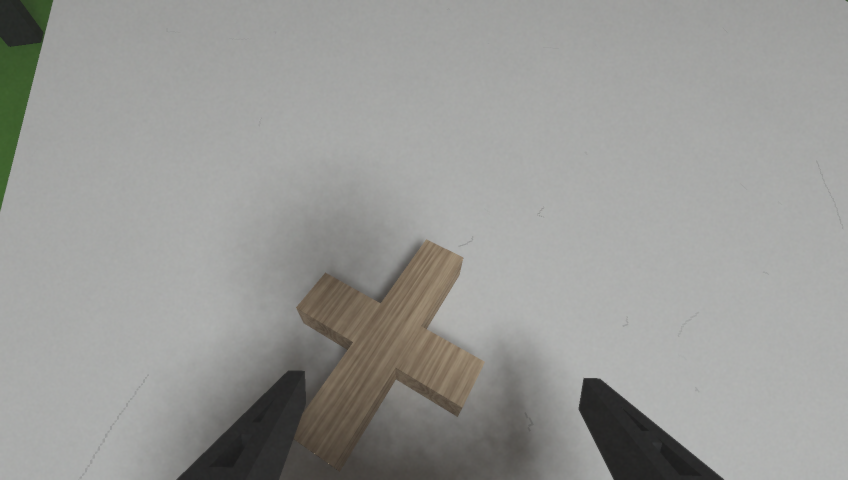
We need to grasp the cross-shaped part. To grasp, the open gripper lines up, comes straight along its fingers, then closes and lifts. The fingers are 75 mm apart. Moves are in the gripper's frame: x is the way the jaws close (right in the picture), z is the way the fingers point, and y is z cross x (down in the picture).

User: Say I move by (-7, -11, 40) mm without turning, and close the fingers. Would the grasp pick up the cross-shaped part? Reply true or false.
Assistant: false
